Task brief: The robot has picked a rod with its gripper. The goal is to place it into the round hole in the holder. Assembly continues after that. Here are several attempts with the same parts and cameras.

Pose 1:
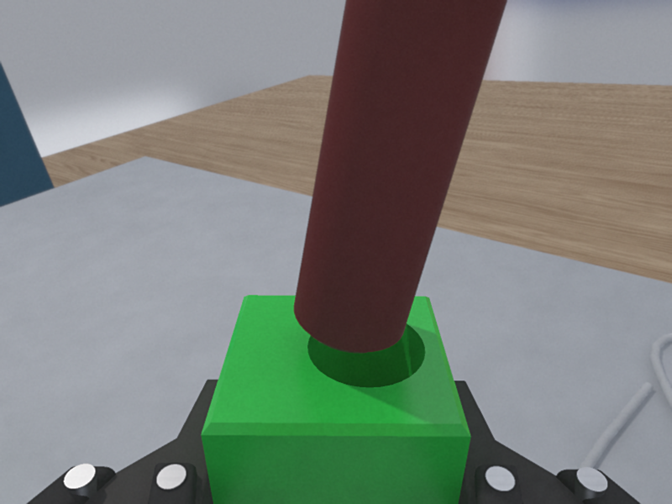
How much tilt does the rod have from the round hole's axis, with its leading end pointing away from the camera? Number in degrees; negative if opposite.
0
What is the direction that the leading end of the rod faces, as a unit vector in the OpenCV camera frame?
[-0.18, 0.86, 0.47]

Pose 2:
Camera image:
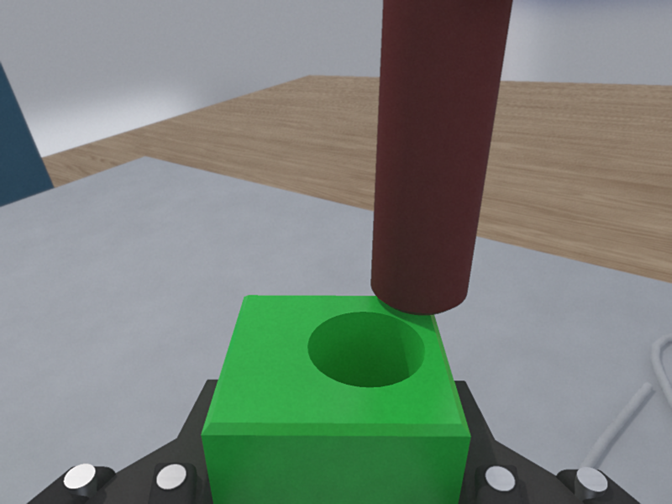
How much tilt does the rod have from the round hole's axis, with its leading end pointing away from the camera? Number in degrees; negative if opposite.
0
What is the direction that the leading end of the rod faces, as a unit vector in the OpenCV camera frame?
[0.00, 0.88, 0.47]

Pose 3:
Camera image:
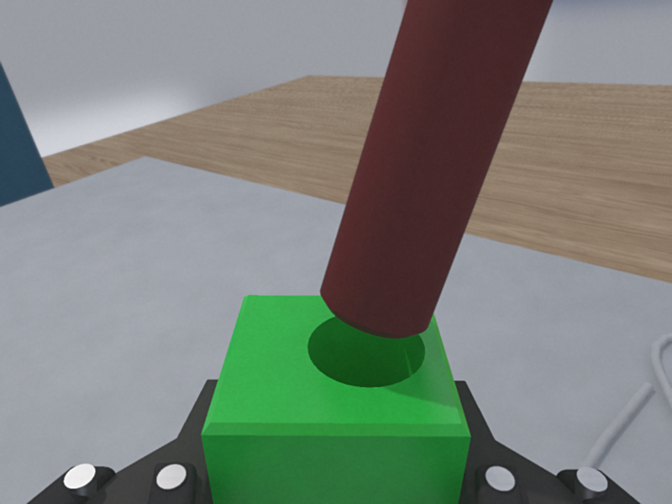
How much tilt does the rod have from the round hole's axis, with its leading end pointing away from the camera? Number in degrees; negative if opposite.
-12
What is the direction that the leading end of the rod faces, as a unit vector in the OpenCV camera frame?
[-0.28, 0.92, 0.28]

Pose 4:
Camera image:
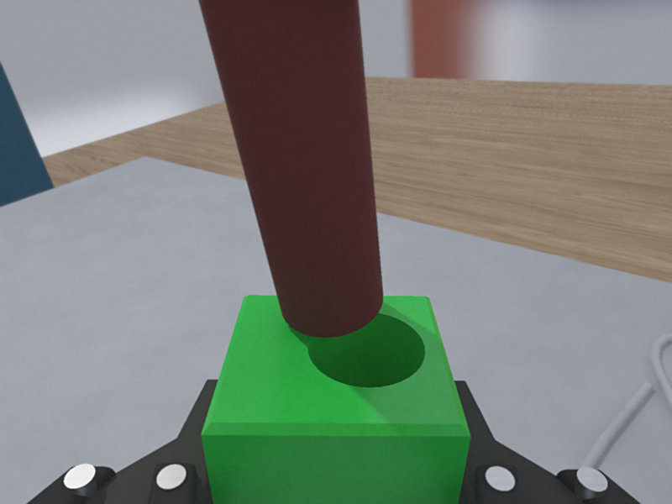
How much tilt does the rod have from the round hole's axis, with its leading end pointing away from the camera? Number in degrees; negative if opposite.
+10
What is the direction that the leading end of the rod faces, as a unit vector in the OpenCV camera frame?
[0.12, 0.79, 0.61]

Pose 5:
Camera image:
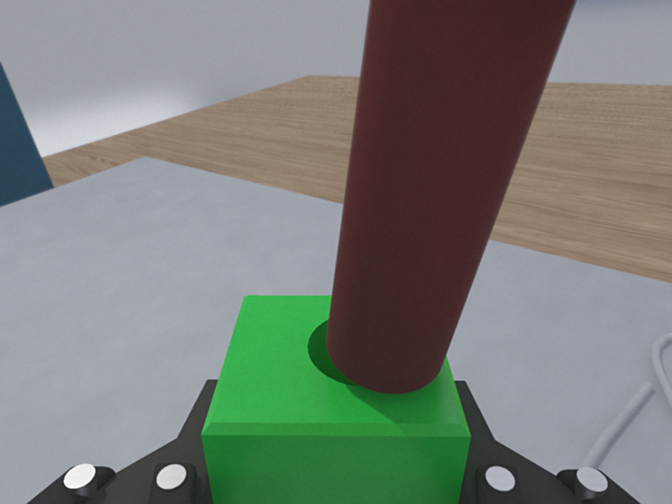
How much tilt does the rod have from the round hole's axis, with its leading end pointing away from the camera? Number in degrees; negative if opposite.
+9
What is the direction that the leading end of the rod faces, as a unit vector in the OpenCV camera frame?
[-0.10, 0.78, 0.61]

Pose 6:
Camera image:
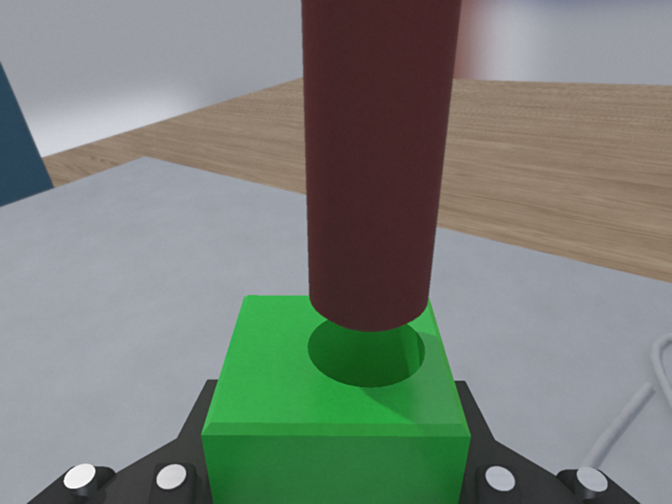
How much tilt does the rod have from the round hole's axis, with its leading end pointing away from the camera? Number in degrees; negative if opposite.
0
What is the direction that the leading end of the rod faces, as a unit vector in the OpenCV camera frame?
[0.00, 0.88, 0.47]
